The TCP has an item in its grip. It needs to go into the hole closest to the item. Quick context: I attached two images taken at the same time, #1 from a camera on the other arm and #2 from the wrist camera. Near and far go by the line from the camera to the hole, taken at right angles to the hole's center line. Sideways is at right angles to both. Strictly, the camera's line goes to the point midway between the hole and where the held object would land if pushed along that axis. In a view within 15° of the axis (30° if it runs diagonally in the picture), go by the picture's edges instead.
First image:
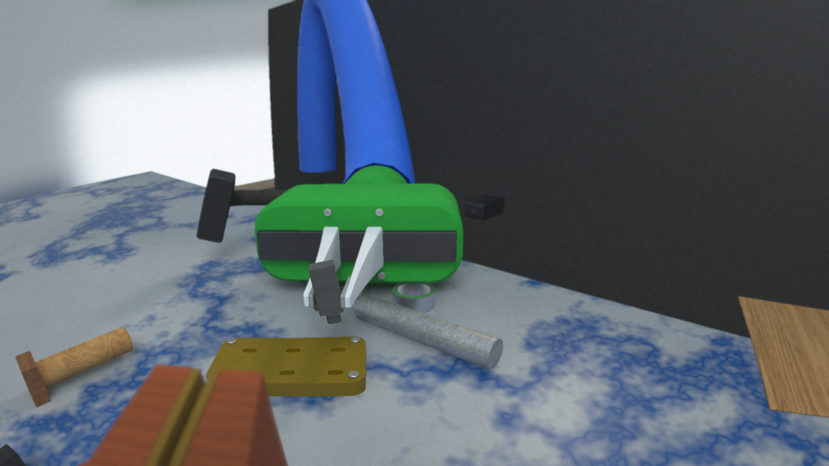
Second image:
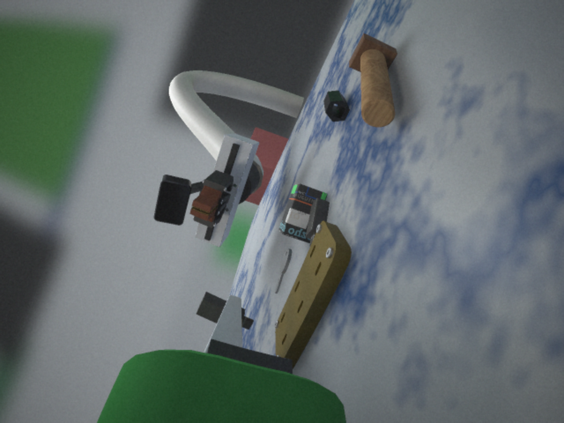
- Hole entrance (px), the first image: (338, 349)
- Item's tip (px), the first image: (334, 321)
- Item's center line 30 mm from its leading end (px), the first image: (321, 267)
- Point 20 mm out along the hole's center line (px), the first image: (335, 316)
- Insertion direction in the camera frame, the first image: [0.01, 0.95, 0.30]
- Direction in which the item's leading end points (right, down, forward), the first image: [0.14, 0.94, 0.32]
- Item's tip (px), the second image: (251, 324)
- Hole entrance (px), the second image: (284, 339)
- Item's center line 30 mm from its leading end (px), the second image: (203, 303)
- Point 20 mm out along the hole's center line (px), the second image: (250, 330)
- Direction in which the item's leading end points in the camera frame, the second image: [0.88, 0.45, 0.15]
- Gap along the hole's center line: 19.9 mm
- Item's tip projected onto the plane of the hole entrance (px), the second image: (283, 333)
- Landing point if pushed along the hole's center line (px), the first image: (337, 355)
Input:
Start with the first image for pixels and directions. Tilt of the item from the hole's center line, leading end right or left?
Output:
Right
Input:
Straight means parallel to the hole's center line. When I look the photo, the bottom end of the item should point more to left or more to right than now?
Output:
left
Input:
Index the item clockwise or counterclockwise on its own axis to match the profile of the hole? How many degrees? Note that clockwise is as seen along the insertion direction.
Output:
Hard to tell from this view: probably between 29° clockwise and 4° counterclockwise. I'd look again from closer, or from another side.
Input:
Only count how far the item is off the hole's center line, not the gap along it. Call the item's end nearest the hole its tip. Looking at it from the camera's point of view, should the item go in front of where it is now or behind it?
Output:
behind
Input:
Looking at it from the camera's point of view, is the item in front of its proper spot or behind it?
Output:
front
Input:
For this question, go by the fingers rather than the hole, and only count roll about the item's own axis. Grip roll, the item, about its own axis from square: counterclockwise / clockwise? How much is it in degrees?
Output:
Can't tell exactly from this view: somewhere between 7° counterclockwise and 41° counterclockwise. I'd look again from closer, or from another side.
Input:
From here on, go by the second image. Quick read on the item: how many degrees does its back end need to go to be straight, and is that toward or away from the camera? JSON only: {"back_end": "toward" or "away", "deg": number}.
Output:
{"back_end": "away", "deg": 4}
